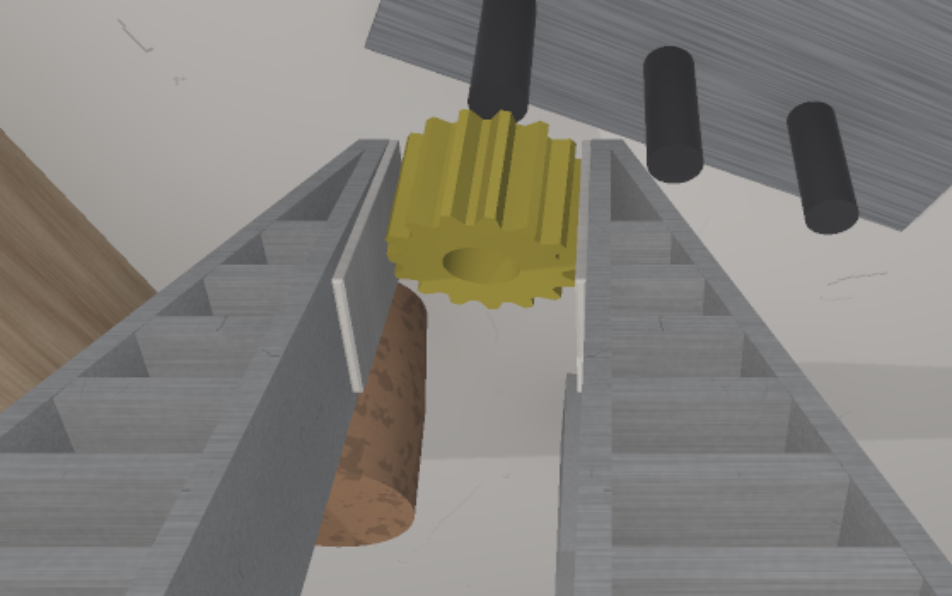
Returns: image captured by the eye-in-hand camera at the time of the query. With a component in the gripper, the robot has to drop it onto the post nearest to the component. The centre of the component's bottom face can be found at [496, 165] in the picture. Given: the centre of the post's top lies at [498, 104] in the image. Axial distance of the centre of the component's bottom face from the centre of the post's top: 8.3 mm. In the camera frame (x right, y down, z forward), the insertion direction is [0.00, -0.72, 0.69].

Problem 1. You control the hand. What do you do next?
Swing the component's rear end 11° to the near side, pivoting on its leading end. Shift the component 0.8 mm left and 3.4 mm to the near side. Then slide it straight on.
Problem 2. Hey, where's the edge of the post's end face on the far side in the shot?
[495, 125]
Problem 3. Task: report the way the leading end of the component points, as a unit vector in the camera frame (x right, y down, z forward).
[0.06, -0.83, 0.55]
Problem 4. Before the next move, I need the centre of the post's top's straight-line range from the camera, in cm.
13.2 cm
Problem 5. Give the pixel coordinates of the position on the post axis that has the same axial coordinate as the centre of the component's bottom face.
[492, 146]
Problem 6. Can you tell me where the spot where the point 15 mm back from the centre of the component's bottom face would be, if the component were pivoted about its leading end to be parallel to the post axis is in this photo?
[486, 251]
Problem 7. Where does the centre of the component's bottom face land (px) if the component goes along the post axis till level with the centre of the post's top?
[501, 122]
